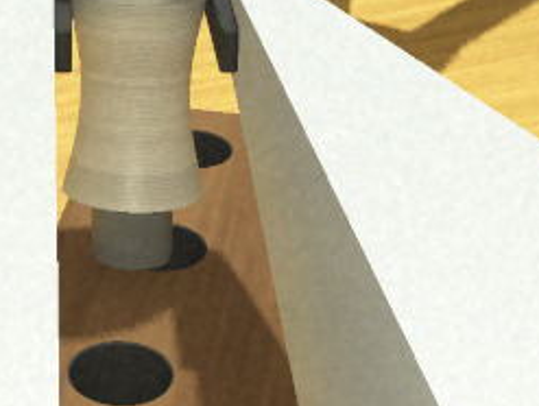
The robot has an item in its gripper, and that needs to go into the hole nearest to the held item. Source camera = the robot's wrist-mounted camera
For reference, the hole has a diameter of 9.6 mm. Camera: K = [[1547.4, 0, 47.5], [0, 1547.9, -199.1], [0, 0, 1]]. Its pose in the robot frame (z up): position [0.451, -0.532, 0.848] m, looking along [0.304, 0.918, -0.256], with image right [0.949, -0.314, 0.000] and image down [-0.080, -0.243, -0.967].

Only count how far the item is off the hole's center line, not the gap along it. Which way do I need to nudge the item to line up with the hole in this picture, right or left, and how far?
Right, 3.1 mm

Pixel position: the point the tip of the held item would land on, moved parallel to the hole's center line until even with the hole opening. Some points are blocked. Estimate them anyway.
(131, 267)

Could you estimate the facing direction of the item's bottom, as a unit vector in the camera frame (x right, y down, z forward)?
[-0.02, 1.00, 0.07]

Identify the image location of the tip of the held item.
(131, 255)

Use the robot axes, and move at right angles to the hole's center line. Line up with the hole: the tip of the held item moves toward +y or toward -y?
+y

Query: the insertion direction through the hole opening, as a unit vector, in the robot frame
[0.00, 0.00, -1.00]

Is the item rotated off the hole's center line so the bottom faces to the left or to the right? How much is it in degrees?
0 degrees

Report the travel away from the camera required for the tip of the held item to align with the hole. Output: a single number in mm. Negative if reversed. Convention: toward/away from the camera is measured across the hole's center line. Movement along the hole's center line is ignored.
4.4

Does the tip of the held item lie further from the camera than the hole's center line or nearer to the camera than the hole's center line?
nearer

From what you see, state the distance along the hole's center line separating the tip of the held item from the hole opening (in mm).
1.4 mm

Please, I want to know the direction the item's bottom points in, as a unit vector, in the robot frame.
[-0.08, -0.17, -0.98]

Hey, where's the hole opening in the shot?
(160, 246)

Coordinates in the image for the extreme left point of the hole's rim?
(116, 244)

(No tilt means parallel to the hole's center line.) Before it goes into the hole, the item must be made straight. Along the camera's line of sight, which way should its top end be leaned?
Toward the camera

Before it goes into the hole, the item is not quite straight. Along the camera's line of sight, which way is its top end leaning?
Away from the camera

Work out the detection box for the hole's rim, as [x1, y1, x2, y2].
[116, 223, 205, 270]
